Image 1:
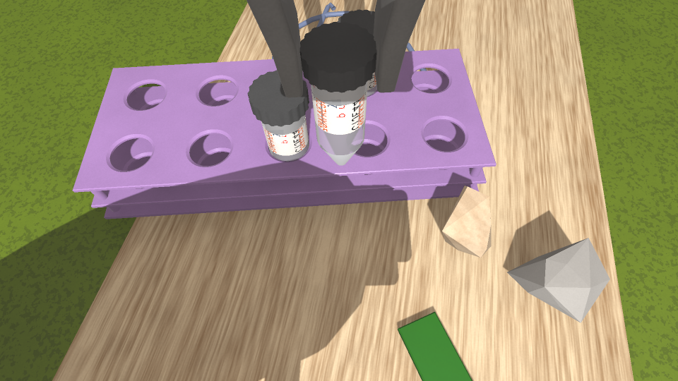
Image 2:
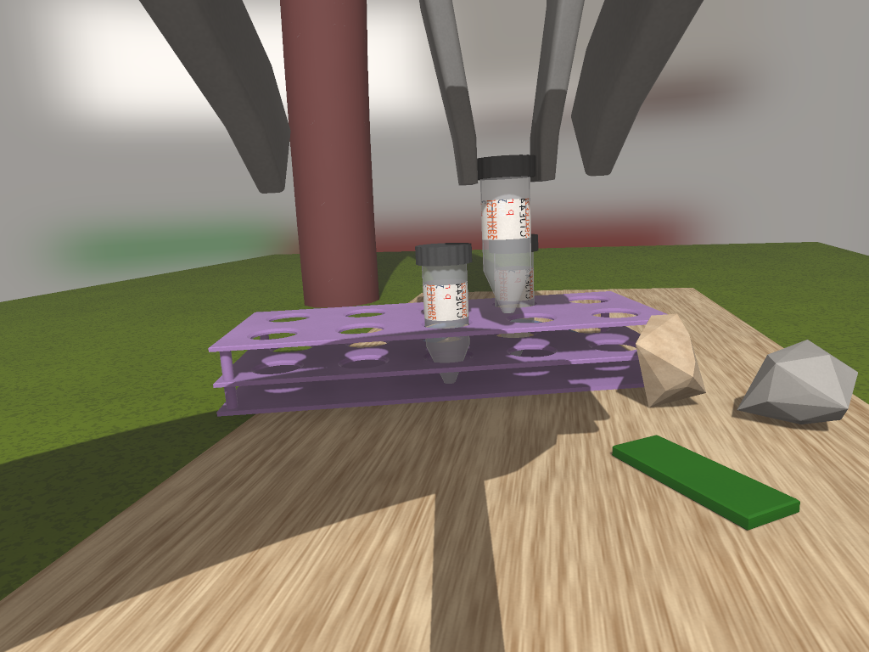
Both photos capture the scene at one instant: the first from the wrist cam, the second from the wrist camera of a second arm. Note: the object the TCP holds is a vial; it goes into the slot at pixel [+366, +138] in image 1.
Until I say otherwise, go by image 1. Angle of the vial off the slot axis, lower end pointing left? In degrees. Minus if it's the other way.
0

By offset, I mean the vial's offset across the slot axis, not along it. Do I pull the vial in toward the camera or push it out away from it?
Push it out away from the camera, 20.2 mm.

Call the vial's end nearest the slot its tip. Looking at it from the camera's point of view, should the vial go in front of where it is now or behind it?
behind
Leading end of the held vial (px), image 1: (341, 161)
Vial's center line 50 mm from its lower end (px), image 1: (339, 85)
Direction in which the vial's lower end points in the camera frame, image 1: [0.02, 0.52, 0.85]
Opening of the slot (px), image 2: (531, 317)
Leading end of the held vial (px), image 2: (508, 312)
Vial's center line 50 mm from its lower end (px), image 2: (505, 199)
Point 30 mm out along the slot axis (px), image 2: (530, 256)
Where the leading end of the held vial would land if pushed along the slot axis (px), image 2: (508, 327)
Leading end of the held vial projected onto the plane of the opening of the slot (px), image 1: (341, 169)

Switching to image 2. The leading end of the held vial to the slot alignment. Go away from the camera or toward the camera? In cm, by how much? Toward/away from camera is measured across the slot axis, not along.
Away, 2.14 cm

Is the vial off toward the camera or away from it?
toward
